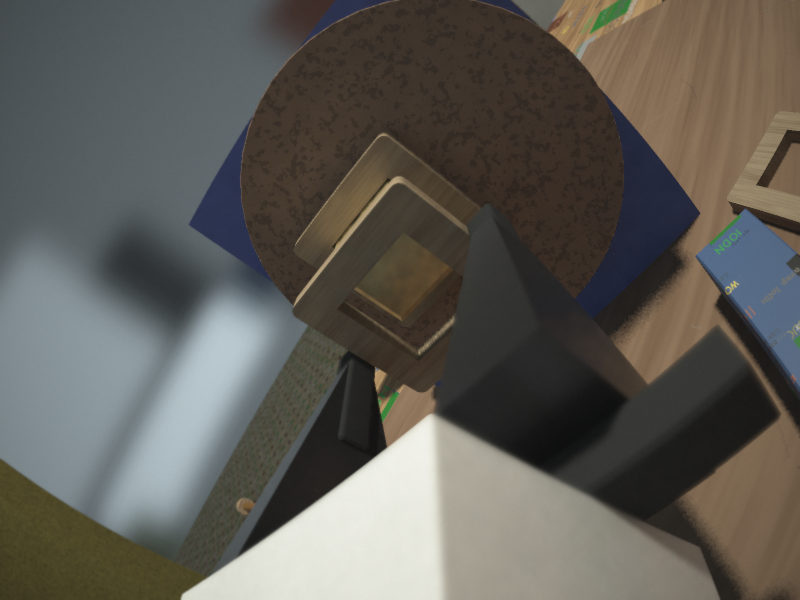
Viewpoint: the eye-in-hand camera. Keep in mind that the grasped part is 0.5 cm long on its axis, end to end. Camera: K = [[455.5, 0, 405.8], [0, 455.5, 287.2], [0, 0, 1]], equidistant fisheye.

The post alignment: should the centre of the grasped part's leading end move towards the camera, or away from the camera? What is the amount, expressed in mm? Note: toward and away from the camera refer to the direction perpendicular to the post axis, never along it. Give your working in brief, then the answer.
Leading end at [411, 291], post at [394, 268]
Gap along the axis ≈ 1.5 mm
Pushed straight on, it lands at [411, 288]
Its miss has a component of 19.0 px away from the camera
Scale that way ≈ 3.68 px/mm
Offset = 19.0 / 3.68 = 5.2 mm
Final answer: Towards, 5.2 mm
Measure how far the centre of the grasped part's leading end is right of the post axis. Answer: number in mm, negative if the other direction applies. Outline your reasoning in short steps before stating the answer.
Leading end at [411, 291], post at [394, 268]
Gap along the axis ≈ 1.5 mm
Pushed straight on, it lands at [411, 288]
Its miss has a component of 17.2 px right
Scale that way ≈ 4.22 px/mm
Offset = 17.2 / 4.22 = 4.1 mm
Final answer: 4.1
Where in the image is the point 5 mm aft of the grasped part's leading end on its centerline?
[411, 302]
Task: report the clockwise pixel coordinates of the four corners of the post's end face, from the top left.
[387, 214], [452, 263], [401, 316], [337, 274]
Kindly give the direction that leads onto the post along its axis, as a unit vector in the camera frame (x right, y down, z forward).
[0.00, -0.50, 0.86]
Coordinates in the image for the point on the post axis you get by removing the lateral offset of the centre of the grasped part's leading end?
[394, 271]
